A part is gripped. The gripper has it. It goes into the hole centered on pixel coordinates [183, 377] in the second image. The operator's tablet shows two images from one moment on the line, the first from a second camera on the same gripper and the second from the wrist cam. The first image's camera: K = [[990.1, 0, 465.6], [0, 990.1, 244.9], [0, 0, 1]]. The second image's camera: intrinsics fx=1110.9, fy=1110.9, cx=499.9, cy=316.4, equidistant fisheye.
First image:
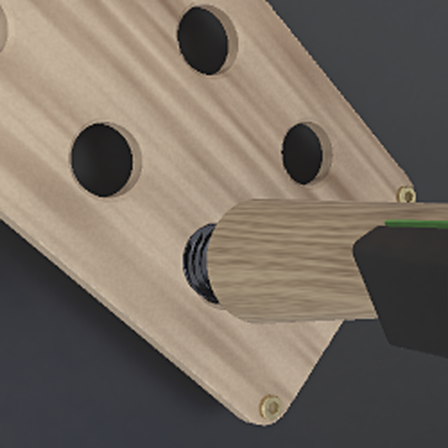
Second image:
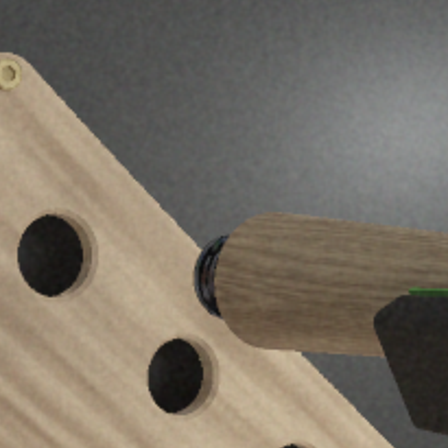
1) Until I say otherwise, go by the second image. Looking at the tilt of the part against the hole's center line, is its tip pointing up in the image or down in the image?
Up

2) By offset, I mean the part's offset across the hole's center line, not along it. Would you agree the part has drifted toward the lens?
Yes

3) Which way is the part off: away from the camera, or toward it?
toward

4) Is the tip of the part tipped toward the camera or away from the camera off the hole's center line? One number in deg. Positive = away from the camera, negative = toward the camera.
1
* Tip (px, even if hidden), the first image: x=214, y=261
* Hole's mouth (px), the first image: x=109, y=159
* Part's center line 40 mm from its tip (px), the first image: x=345, y=260
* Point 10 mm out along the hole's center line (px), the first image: x=133, y=158
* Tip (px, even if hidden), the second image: x=227, y=276
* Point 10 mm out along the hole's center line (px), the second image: x=208, y=380
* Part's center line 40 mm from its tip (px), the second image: x=361, y=288
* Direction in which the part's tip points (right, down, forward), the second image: [-0.71, -0.08, 0.70]
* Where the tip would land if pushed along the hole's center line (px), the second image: x=152, y=276
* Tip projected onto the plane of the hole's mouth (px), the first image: x=141, y=256
